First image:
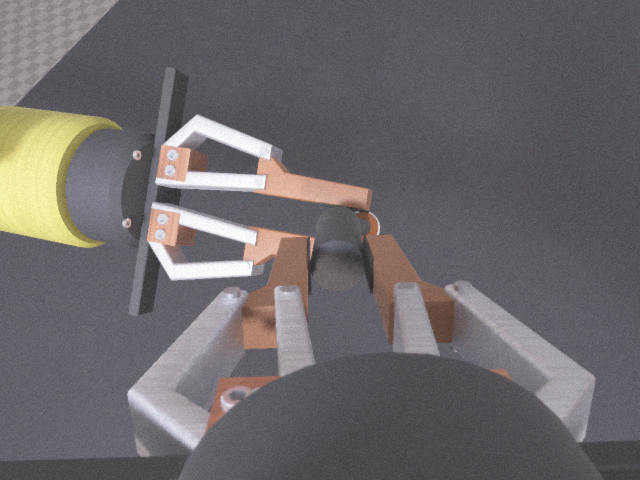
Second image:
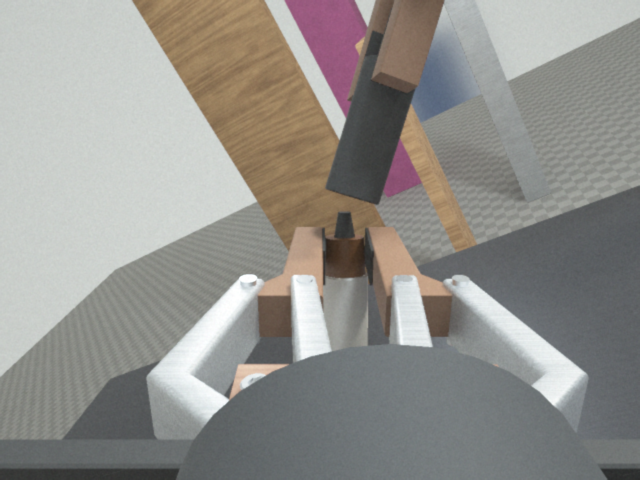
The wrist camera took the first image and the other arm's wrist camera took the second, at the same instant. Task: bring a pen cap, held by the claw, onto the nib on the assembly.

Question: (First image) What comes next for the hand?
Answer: Tilt the pen cap's back end 2 degrees to the left and 19 degrees toward the top of the picture, pivoting on its leading end. Move the pen cap 10.3 mm to the right. Then push it straight on.
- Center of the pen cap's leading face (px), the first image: [338, 227]
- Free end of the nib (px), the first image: [362, 226]
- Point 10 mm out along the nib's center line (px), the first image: [362, 226]
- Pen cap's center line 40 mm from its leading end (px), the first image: [337, 260]
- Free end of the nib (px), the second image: [344, 212]
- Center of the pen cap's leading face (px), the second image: [351, 197]
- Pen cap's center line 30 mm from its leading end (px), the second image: [377, 112]
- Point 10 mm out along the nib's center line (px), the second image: [344, 184]
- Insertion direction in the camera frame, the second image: [0.02, 0.98, 0.18]
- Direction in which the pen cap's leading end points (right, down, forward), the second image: [-0.29, 0.95, 0.08]
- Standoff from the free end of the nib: 6.5 mm
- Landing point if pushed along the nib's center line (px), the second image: [351, 215]
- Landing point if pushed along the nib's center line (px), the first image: [339, 227]
